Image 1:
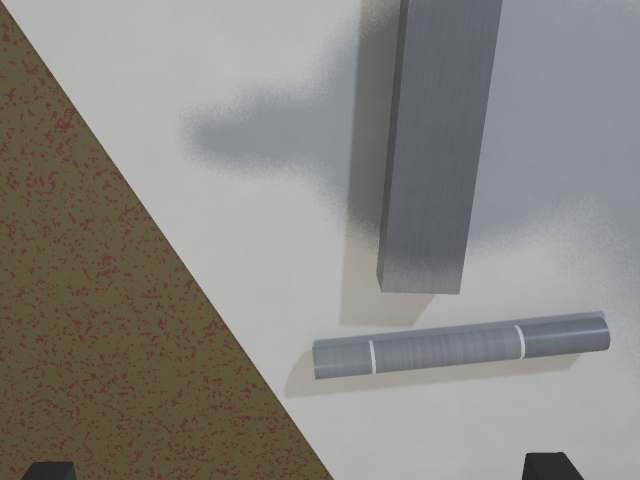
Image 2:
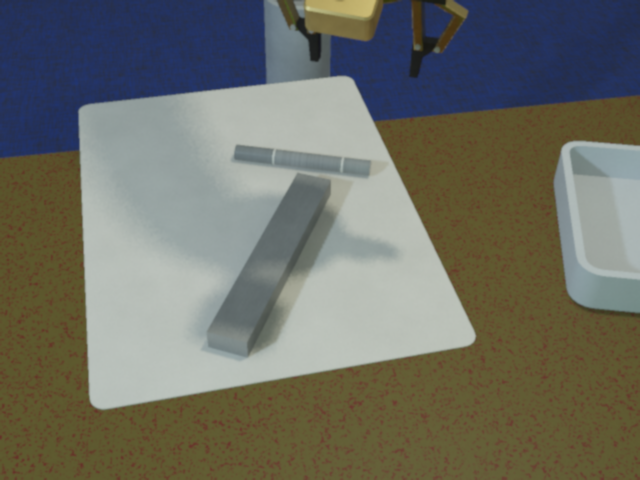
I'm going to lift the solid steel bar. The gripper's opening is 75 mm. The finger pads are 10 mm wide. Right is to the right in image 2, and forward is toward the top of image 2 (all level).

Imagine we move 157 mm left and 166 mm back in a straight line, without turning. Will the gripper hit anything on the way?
No.
